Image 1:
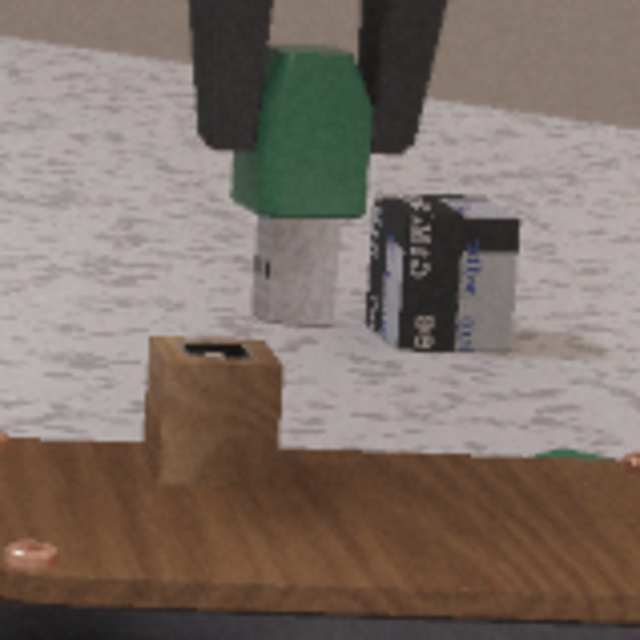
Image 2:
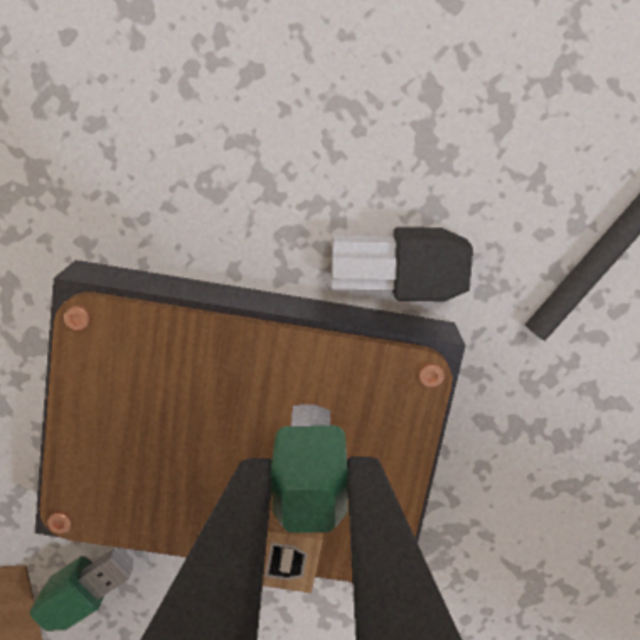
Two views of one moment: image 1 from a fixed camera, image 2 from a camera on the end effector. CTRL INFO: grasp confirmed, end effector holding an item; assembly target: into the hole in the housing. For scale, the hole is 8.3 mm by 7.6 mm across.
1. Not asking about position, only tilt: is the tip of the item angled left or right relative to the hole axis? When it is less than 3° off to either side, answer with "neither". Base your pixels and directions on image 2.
neither

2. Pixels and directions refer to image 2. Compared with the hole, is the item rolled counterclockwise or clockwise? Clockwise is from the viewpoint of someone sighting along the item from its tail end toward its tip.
counterclockwise

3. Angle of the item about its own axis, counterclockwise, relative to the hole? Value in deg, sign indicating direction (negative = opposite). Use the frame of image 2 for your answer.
+10.9

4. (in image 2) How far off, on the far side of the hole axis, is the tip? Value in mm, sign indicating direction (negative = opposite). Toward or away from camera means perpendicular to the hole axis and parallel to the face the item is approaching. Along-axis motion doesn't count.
-42.7

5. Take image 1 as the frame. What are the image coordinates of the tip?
(290, 319)

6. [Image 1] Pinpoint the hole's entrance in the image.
(216, 350)

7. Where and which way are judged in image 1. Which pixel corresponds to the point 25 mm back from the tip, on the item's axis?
(305, 92)

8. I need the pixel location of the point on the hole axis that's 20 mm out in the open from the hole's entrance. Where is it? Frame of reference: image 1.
(227, 185)

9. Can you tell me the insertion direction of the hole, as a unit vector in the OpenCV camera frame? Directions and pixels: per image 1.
[-0.07, 1.00, 0.00]

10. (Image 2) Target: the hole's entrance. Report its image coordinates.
(286, 562)

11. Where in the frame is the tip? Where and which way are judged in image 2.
(312, 422)

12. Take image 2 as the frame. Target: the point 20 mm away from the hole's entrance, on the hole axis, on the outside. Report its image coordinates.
(282, 625)

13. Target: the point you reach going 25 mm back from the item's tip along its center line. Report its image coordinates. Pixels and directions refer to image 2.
(309, 494)

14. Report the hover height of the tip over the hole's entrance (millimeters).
12.4 mm

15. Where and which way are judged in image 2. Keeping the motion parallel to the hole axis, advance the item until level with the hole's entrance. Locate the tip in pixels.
(313, 395)

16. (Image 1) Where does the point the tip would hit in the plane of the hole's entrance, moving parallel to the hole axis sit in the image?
(282, 431)

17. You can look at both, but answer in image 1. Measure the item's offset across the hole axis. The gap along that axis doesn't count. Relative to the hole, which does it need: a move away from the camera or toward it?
away

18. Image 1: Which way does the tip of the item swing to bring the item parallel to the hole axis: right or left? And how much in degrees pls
left, 0.2°

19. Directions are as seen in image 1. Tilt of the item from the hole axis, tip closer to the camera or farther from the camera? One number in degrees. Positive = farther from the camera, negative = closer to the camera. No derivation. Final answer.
-1.0

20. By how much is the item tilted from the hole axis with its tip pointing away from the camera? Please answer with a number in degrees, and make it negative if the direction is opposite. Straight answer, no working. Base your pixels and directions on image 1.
-1.0
